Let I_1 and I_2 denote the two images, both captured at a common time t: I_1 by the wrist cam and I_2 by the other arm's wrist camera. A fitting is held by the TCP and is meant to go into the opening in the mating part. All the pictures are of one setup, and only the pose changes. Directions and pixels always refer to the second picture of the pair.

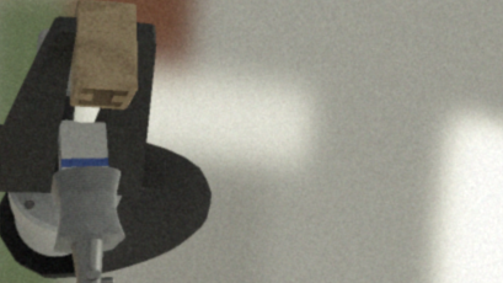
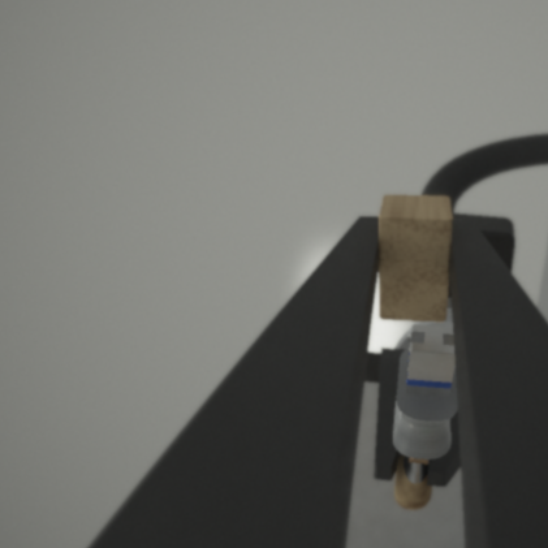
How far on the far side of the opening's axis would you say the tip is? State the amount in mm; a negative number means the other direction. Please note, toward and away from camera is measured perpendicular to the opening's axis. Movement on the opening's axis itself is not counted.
0

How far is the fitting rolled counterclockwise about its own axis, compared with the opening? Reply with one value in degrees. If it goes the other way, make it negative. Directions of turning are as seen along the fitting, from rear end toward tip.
1

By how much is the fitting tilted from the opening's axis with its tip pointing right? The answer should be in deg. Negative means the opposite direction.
3

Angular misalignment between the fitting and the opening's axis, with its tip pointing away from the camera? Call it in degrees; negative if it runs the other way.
-4

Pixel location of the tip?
[433, 338]

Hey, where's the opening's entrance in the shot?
[413, 305]

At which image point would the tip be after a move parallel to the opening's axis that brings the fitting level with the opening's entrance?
[435, 306]

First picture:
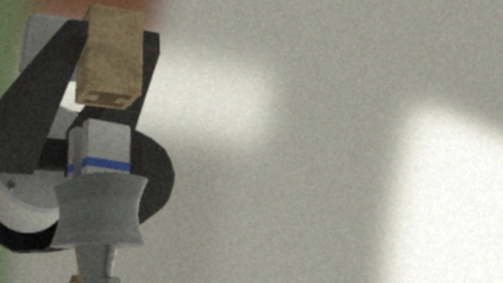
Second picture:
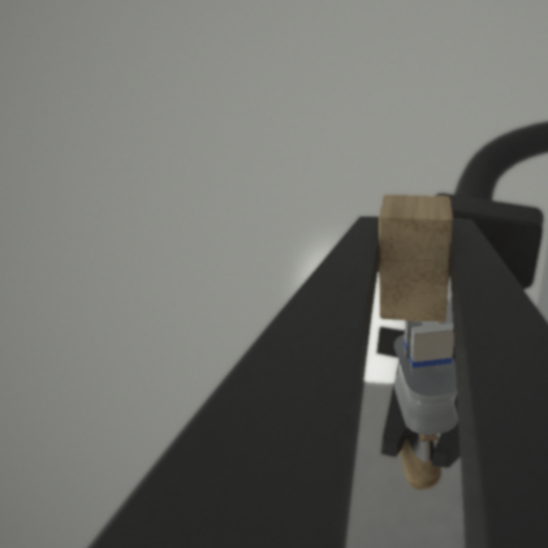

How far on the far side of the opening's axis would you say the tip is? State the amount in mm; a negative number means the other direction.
12

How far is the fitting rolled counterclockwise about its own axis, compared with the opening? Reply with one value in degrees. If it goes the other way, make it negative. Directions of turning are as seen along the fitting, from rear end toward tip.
-14

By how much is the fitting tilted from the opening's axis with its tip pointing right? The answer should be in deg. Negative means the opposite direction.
1

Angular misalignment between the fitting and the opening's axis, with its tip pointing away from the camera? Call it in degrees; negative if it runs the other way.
-2

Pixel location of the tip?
[429, 320]

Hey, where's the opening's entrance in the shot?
[413, 305]

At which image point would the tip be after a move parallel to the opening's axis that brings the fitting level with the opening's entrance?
[431, 281]

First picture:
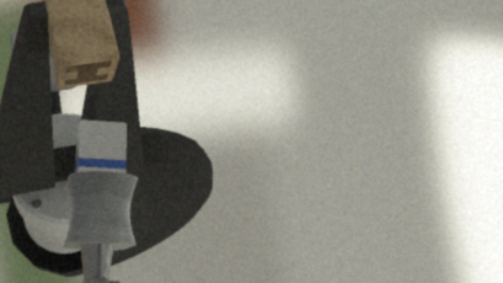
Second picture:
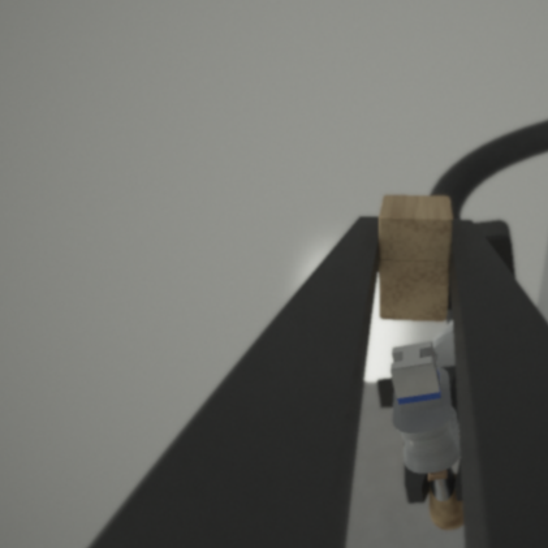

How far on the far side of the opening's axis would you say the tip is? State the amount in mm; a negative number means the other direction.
2

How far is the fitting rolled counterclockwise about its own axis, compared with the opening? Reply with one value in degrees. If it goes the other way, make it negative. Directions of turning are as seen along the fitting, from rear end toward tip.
-1

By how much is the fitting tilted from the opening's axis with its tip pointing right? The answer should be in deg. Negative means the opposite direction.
-13

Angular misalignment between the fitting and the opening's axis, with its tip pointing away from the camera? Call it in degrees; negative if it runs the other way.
2

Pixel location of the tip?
[411, 354]

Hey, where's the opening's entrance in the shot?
[413, 305]

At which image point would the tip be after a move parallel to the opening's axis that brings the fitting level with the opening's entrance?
[413, 300]

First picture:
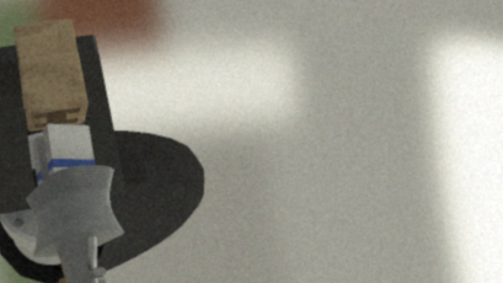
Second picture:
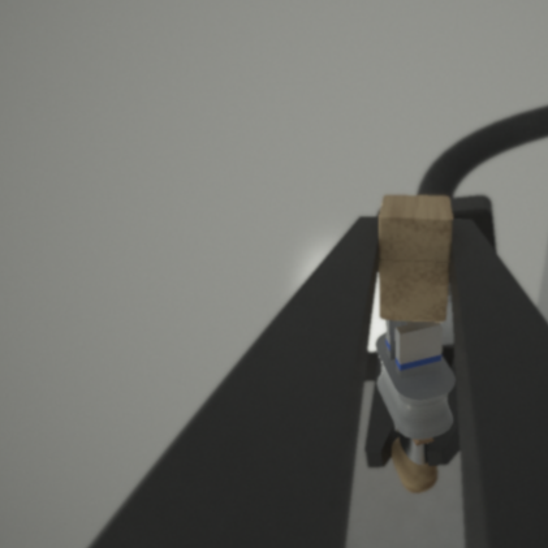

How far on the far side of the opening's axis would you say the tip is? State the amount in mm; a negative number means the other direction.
2

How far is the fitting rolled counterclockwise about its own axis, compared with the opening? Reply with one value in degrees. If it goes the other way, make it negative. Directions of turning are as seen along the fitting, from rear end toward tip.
-21

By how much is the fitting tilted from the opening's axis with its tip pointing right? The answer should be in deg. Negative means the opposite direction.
-2

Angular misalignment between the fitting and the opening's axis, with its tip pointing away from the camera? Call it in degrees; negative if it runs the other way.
-5

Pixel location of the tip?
[413, 317]

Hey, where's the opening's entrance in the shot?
[413, 305]

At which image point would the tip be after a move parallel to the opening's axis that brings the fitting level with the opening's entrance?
[413, 300]

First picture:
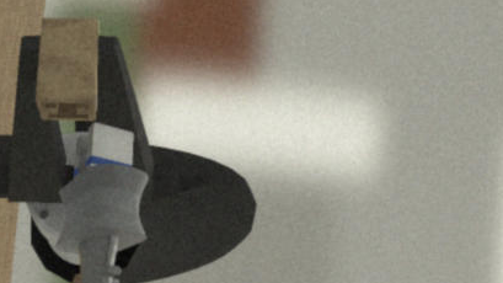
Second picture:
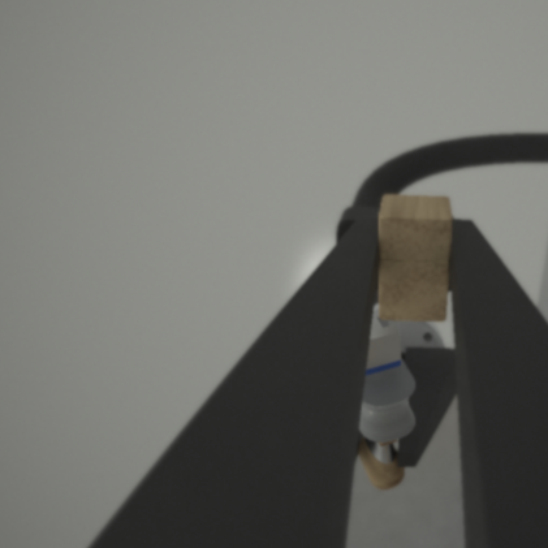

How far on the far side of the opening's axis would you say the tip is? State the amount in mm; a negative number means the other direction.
2

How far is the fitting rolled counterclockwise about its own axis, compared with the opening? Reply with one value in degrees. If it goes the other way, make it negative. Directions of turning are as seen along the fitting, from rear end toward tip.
-25

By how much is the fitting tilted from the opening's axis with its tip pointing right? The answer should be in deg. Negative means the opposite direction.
-2

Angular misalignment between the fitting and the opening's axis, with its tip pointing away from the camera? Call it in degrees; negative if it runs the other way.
-8

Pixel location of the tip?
[371, 324]

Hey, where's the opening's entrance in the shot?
[413, 305]

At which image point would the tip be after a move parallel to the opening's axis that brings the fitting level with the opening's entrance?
[371, 299]

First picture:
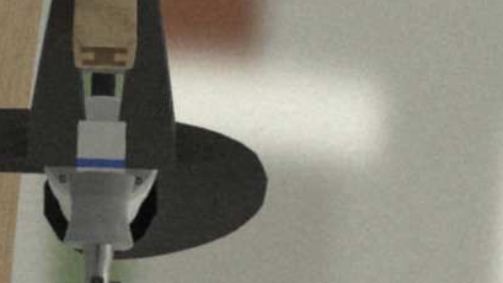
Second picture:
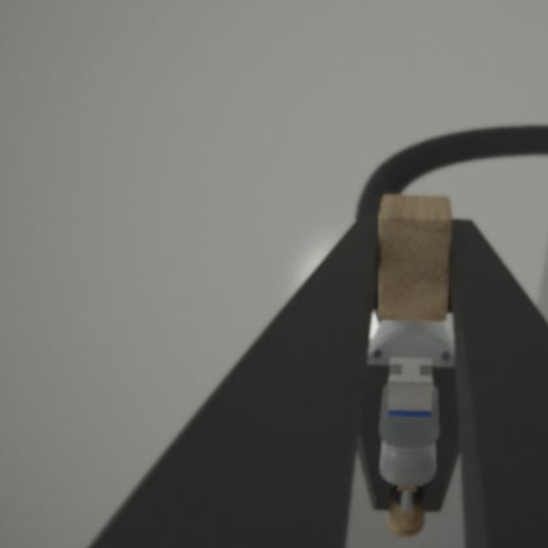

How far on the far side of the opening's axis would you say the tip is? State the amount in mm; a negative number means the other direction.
0

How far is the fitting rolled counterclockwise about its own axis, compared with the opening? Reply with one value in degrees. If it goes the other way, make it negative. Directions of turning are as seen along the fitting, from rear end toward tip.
0

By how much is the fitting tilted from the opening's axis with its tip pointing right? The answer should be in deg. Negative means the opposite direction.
0

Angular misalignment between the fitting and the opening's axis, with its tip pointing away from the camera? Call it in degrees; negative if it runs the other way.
0

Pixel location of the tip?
[411, 369]

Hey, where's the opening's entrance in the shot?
[413, 305]

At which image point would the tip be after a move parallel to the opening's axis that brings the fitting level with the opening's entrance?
[413, 305]
